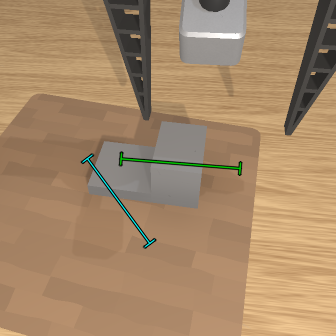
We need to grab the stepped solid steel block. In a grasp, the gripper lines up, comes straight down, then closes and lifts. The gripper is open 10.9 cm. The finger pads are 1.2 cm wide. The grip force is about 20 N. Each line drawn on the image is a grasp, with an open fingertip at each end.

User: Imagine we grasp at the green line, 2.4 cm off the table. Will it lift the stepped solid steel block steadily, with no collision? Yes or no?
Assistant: Yes
